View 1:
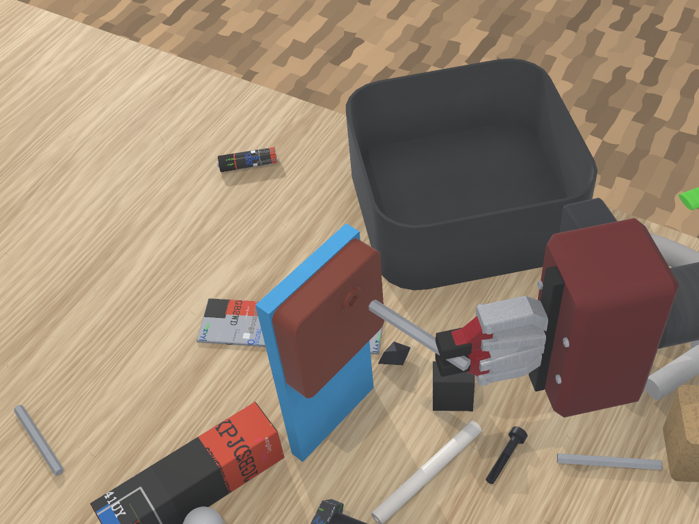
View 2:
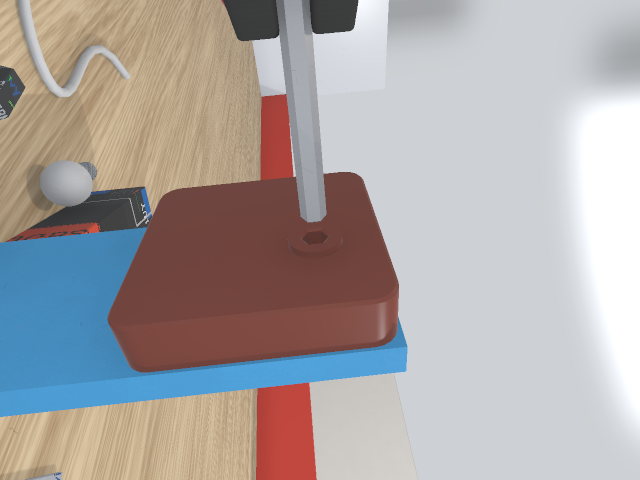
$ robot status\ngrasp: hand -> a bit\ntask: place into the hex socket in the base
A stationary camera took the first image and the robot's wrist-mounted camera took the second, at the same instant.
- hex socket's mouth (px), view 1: [353, 301]
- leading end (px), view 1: [371, 304]
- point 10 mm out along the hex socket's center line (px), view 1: [367, 310]
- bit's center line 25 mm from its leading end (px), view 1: [406, 326]
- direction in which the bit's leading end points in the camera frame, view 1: [-0.75, -0.47, 0.46]
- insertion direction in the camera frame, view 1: [-0.75, -0.47, 0.46]
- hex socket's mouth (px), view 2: [315, 235]
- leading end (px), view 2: [313, 216]
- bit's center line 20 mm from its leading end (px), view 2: [307, 147]
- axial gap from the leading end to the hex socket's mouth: 9 mm
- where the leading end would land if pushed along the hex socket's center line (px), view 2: [316, 244]
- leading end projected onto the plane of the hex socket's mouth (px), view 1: [359, 296]
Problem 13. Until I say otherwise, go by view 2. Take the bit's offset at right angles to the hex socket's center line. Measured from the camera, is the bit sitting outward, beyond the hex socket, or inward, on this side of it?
Inward
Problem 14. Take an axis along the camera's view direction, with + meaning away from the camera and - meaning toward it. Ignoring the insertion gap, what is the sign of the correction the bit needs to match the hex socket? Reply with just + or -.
+
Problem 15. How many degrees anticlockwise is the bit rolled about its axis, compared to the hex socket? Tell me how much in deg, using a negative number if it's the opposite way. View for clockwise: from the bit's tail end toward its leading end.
-1
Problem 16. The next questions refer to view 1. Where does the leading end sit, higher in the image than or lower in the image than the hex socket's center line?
higher
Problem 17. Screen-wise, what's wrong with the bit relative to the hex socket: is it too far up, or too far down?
It's too far up on the screen.
